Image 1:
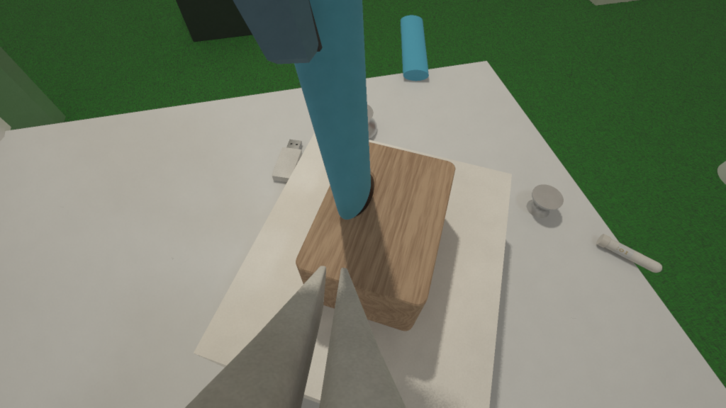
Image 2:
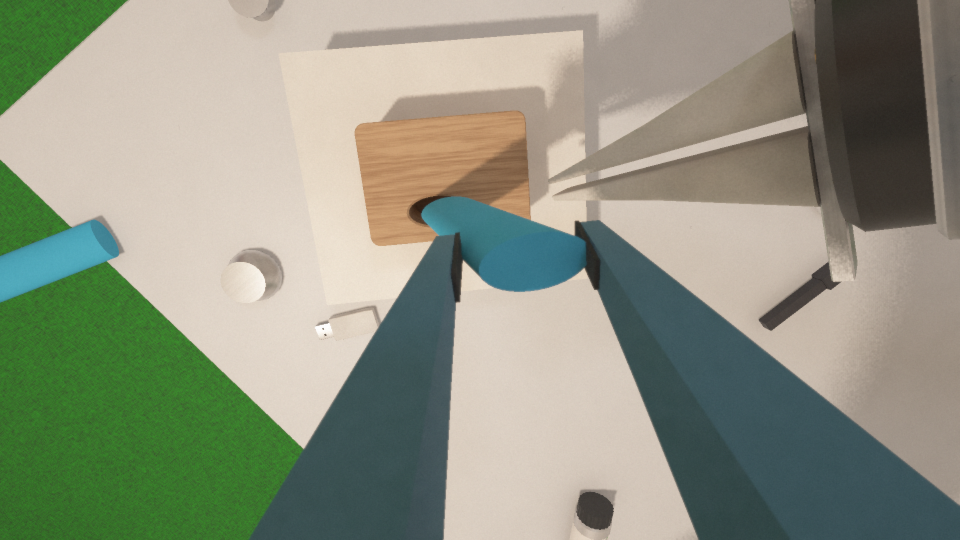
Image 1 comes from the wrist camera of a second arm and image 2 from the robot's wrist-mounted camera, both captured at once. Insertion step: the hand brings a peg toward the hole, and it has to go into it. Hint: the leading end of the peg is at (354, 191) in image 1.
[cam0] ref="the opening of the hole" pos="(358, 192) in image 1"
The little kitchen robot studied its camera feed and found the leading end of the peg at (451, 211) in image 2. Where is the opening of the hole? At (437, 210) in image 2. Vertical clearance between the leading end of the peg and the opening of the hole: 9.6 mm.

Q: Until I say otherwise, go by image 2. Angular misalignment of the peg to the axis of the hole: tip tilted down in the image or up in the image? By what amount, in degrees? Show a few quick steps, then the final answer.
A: Tip at (451, 211)
50 mm back along its center line: (475, 226)
If it were straight, that would be at (451, 228)
The difference has a component of 1.8 px up in the image
At about 2.65 px/mm, that's 1.8 / 2.65 = 0.7 mm
Its rear end leans asin(0.7 / 50) = 1° that way, so its tip points down in the image
Answer: 1° down
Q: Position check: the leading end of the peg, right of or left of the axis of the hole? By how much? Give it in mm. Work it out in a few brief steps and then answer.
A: Tip at (451, 211), hole at (437, 210)
Gap along the axis ≈ 9.6 mm
Pushed straight in, it lands at (451, 209)
Its miss has a component of 13.3 px right
Scale that way ≈ 1.99 px/mm
Offset = 13.3 / 1.99 = 6.7 mm
Answer: 6.7 mm right
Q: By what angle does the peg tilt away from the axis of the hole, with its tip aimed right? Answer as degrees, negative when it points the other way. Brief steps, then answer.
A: Tip at (451, 211)
50 mm back along its center line: (475, 226)
If it were straight, that would be at (451, 228)
The difference has a component of 24.1 px right
At about 2.67 px/mm, that's 24.1 / 2.67 = 9.0 mm
Its rear end leans asin(9.0 / 50) = 10° that way, so its tip points left
Answer: -10
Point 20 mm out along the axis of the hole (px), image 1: (358, 167)
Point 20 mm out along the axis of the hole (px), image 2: (436, 216)
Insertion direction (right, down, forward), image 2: [-0.07, -0.27, 0.96]
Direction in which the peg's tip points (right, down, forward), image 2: [-0.25, -0.25, 0.94]
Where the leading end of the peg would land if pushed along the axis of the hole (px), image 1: (354, 203)
